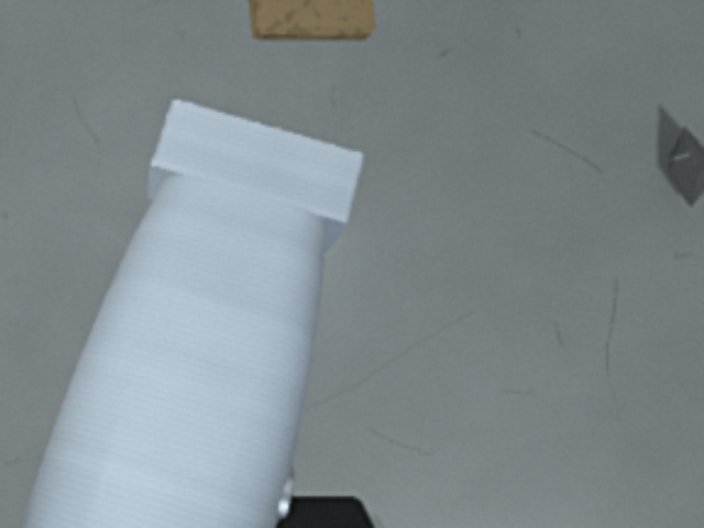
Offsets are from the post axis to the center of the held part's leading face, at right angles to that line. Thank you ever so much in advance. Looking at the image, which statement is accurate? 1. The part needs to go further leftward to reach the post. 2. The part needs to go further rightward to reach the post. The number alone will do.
2
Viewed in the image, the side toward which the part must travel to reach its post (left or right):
Right
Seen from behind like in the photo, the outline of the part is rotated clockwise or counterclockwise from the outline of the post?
counterclockwise
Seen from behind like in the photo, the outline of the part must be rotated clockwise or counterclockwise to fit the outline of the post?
clockwise
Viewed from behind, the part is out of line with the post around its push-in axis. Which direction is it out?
Counterclockwise
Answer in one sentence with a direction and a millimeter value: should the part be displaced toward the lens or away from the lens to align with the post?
It should be displaced 2.6 mm away from the lens.
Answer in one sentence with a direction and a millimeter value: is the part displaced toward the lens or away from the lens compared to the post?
It is displaced 2.6 mm toward the lens.
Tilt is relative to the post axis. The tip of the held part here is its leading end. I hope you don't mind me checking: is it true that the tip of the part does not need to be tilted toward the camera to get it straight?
No
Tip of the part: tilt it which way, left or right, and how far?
19.0° to the left
